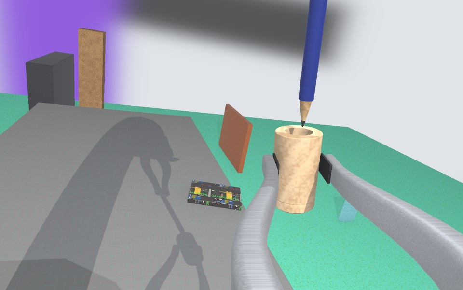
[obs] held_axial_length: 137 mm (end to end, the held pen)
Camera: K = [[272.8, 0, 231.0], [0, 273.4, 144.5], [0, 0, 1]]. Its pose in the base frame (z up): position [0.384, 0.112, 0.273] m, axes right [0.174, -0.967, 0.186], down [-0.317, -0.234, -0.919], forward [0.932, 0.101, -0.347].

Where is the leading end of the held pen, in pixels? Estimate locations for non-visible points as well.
(302, 126)
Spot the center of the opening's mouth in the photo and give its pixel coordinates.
(298, 131)
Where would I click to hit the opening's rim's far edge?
(298, 127)
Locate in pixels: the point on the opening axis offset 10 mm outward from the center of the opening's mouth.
(300, 113)
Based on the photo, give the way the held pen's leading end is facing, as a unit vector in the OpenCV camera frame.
[0.00, 0.90, 0.44]
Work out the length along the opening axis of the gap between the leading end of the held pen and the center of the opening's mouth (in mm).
2.8 mm
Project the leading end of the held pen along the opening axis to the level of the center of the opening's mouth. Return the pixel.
(302, 131)
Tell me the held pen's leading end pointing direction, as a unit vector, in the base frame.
[0.13, -0.16, -0.98]
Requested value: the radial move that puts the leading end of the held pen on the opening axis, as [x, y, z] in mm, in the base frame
[0.1, 1.9, -0.4]
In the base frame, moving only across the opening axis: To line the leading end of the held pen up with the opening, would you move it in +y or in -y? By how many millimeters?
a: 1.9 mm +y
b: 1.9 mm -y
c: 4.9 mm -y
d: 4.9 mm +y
a
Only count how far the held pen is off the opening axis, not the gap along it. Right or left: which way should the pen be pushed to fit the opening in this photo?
It should be pushed to the left.
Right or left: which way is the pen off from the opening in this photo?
It's off to the right.
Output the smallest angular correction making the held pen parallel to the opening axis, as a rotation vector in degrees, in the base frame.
[-1, 6, -1]
